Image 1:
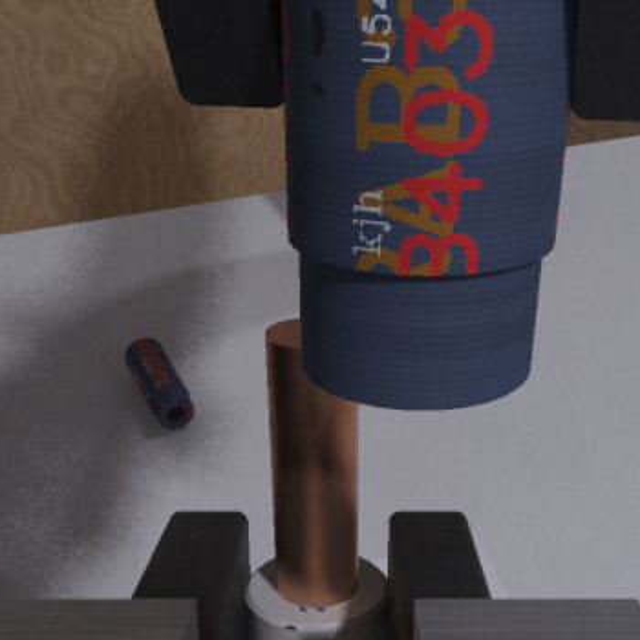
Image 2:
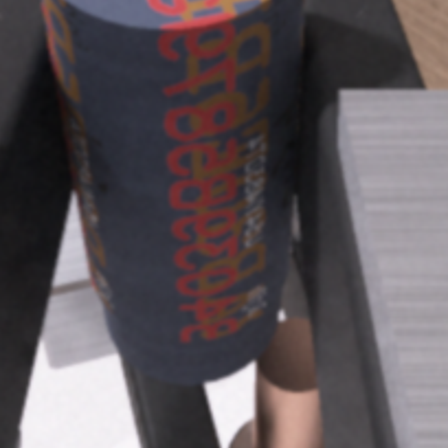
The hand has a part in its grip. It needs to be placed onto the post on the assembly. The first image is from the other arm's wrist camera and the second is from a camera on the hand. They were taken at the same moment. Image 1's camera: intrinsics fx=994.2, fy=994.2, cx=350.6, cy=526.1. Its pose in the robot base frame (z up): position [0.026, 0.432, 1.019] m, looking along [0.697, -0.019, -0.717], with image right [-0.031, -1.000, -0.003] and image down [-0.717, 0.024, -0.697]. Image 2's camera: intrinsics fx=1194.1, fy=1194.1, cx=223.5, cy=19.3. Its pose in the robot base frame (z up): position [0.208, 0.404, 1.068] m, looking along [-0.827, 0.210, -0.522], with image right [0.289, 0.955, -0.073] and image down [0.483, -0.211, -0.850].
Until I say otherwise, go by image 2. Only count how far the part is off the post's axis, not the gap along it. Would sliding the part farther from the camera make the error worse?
Yes
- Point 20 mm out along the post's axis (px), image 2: (303, 263)
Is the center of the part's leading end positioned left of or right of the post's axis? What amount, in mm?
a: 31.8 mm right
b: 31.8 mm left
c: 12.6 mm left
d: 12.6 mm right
c
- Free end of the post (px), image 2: (296, 354)
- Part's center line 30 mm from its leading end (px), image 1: (429, 10)
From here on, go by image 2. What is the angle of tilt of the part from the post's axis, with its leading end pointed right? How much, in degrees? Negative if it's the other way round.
0
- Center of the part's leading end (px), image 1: (415, 364)
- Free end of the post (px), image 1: (312, 332)
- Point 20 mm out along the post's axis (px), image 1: (307, 127)
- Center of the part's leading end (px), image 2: (192, 304)
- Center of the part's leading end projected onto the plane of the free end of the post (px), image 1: (415, 367)
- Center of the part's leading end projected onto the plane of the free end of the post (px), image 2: (192, 305)
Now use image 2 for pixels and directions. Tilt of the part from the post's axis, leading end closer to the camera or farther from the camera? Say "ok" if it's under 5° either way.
ok
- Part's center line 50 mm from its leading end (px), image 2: (175, 20)
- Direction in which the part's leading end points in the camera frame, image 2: [0.01, 0.69, 0.72]
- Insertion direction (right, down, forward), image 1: [0.00, 0.86, 0.51]
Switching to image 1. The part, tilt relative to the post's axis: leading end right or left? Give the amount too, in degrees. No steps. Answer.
0°
